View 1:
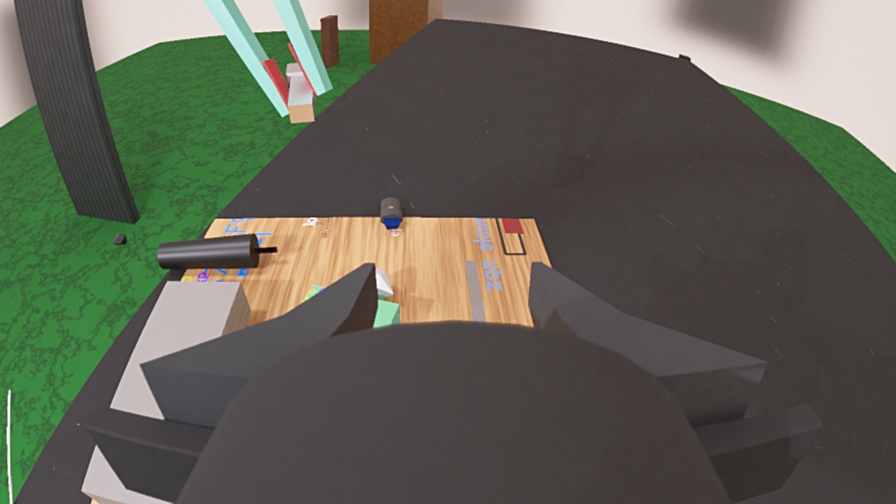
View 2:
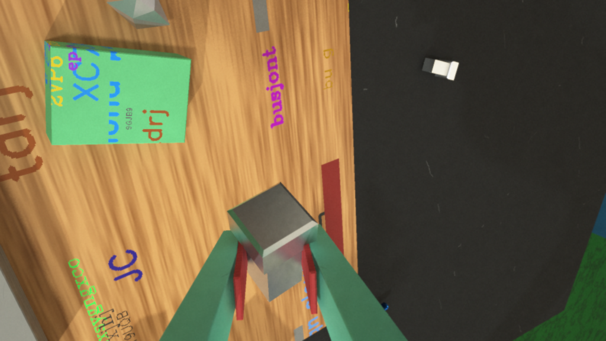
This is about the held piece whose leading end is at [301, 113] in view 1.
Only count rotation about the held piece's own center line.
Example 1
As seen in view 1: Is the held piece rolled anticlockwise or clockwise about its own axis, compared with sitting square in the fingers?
Clockwise
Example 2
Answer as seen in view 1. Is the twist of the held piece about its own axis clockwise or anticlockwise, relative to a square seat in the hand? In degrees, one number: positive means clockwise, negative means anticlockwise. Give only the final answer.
31
